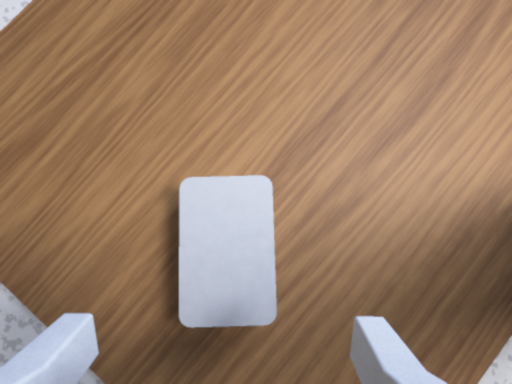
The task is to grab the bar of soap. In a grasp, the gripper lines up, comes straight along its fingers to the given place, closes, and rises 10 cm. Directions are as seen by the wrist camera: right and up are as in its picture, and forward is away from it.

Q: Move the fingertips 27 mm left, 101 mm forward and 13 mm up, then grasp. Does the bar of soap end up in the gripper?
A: No.

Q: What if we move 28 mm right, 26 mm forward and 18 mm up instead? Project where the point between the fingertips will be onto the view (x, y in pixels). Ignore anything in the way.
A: (297, 261)

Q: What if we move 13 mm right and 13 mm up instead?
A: (264, 296)

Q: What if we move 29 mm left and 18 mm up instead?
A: (134, 283)

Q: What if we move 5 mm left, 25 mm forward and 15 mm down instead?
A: (218, 339)

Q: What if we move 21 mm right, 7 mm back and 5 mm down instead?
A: (289, 364)
